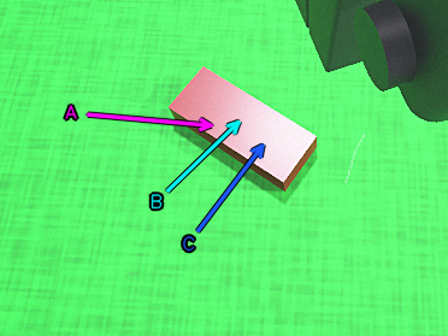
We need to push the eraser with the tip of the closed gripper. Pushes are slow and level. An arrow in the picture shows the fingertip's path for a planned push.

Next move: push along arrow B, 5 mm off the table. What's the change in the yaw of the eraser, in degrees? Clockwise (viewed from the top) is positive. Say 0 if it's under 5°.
36
